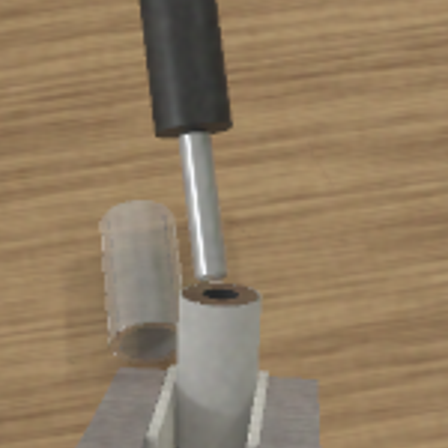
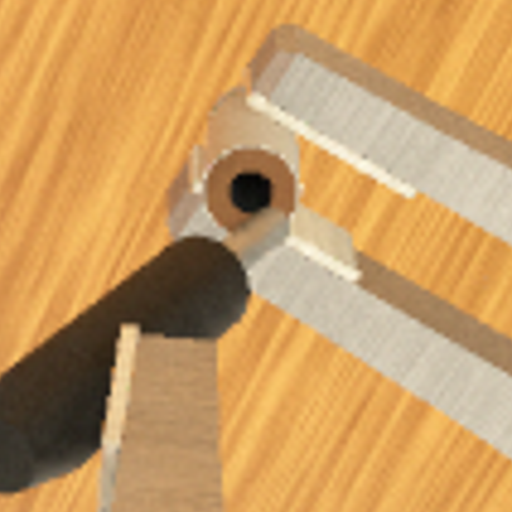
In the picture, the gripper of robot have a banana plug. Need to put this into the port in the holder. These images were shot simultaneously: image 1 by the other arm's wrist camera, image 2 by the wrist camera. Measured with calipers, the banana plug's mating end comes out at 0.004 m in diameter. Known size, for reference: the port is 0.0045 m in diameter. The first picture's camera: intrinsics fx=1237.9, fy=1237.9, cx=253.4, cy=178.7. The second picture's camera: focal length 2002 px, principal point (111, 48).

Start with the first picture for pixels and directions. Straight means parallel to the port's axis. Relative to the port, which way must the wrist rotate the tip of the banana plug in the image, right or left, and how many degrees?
Left, 9.4 degrees
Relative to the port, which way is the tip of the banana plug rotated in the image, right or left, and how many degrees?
Right, 9.4 degrees
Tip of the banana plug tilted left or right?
Right
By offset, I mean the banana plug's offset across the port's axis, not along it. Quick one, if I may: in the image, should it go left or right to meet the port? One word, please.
right
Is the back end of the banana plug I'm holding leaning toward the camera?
No.
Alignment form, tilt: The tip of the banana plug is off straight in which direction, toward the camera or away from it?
The tip is off straight by 19.5° toward the camera.
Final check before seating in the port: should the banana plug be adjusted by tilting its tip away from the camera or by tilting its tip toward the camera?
It should be adjusted by tilting its tip 19.5° away from the camera.
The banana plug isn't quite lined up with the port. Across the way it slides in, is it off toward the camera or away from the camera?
toward
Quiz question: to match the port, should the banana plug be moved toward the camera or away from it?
Away from it
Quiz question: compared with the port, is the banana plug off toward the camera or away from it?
Toward it
